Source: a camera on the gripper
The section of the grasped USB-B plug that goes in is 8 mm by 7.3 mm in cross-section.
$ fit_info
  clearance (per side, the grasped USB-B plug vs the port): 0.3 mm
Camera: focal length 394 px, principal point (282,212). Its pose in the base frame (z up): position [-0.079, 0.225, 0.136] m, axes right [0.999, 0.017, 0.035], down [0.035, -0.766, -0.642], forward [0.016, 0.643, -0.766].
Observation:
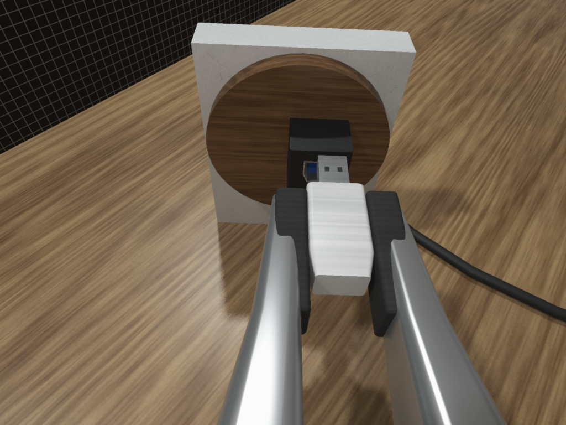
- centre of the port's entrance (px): (318,172)

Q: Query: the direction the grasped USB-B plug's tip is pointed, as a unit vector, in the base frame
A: [0.00, 1.00, 0.00]

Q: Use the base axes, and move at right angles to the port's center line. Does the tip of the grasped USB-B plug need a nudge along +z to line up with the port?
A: no
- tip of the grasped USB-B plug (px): (330,164)

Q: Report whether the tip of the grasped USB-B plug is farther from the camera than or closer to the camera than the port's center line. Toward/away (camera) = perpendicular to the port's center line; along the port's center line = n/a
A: closer
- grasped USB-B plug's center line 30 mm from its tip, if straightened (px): (338,250)

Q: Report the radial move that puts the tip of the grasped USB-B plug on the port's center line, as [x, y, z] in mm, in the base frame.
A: [-2.9, 0.0, -5.2]
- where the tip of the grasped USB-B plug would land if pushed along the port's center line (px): (330,159)
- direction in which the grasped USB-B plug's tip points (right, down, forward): [0.02, -0.77, 0.64]
